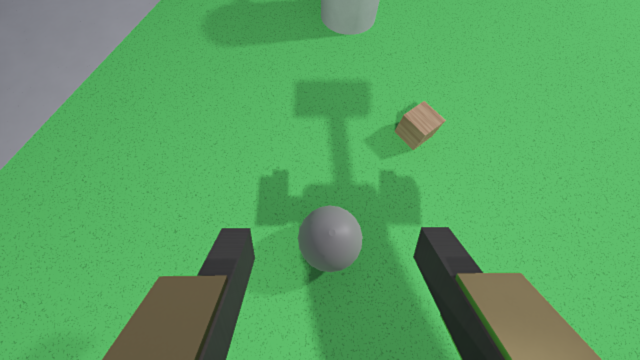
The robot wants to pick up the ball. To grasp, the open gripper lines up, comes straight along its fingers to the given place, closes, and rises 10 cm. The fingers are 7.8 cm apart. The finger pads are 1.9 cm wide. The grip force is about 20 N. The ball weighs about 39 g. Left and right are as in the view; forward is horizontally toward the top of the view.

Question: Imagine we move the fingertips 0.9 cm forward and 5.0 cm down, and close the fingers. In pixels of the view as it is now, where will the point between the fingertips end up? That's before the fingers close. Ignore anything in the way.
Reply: [329, 238]

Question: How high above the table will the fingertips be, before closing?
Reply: 4.8 cm

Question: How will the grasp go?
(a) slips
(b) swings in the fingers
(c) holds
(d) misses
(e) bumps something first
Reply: a

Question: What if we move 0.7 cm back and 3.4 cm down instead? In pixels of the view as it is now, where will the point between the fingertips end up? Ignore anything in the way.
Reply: [331, 260]

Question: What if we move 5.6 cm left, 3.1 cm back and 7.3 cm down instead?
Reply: [249, 298]

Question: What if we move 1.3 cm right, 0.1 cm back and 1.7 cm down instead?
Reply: [356, 248]

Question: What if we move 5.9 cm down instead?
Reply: [328, 252]
